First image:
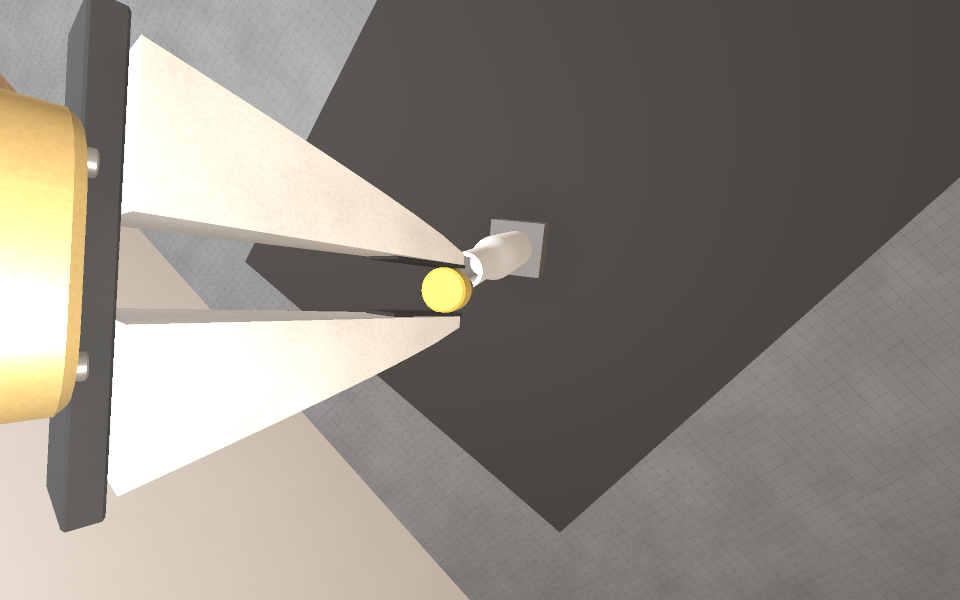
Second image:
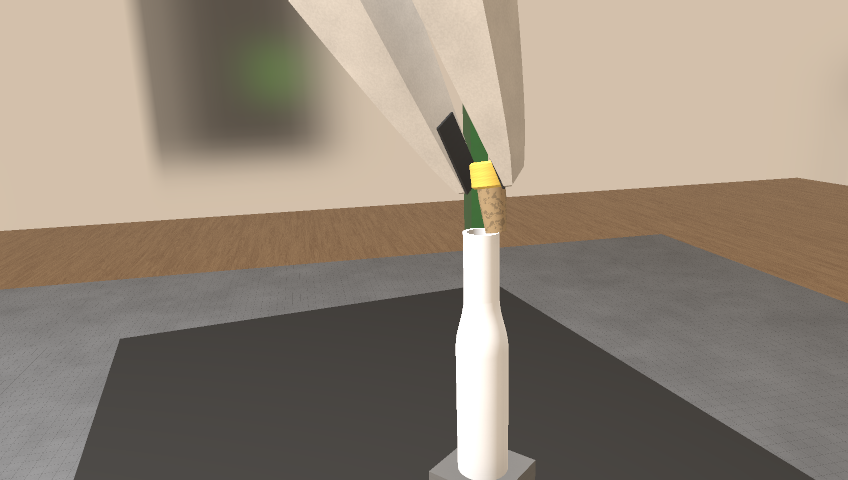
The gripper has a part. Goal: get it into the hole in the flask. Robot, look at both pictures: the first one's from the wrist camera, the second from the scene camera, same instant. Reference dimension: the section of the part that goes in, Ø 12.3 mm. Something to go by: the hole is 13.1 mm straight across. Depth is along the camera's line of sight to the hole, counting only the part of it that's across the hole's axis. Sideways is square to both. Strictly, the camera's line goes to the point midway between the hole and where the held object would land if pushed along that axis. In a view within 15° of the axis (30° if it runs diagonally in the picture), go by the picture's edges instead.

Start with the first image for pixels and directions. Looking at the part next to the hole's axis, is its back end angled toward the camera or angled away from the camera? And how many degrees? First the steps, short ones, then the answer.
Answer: Tip at (463, 288)
30 mm back along its center line: (443, 290)
If it were straight, that would be at (439, 301)
The difference has a component of 8.9 px toward the camera
At about 2.42 px/mm, that's 8.9 / 2.42 = 3.7 mm
Its back end leans asin(3.7 / 30) = 7° that way, so its tip points away from the camera
Answer: Toward, 7°
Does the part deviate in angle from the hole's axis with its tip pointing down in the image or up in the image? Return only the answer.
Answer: Down
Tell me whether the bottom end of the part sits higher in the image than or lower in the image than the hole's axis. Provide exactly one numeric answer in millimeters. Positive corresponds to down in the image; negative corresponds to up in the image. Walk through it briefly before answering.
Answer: Tip at (463, 288), hole at (464, 270)
Gap along the axis ≈ 0.9 mm
Pushed straight in, it lands at (463, 287)
Its miss has a component of 15.0 px down in the image
Scale that way ≈ 2.23 px/mm
Offset = 15.0 / 2.23 = 6.7 mm
Answer: +6.7
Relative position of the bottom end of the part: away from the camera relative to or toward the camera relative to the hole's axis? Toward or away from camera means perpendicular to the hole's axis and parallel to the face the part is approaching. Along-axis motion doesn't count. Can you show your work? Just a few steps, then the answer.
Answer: The first image: tip at (463, 288), hole at (464, 270)
The second image: tip at (496, 231), hole at (481, 231)
Let g be the gap along the axis, d the offset away from the first image's camera, and s the offset downward in the first image
s ≈ 6.7 mm
In the first image it looks 3.6 mm out along the axis: 0.33 g + 0.94 d - 0.05 s = 3.6
In the second image it looks -0.1 mm out along the axis: 0.97 g - 0.23 d = -0.1
Solving: g = 0.8 mm, d = 3.9 mm
Answer: Away
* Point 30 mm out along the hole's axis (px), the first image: (440, 281)
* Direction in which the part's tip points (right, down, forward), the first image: [0.20, -0.05, 0.98]
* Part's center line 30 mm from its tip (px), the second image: (488, 164)
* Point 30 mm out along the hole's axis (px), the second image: (480, 165)
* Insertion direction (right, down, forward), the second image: [0.03, 0.97, 0.24]
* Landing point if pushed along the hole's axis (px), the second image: (496, 233)
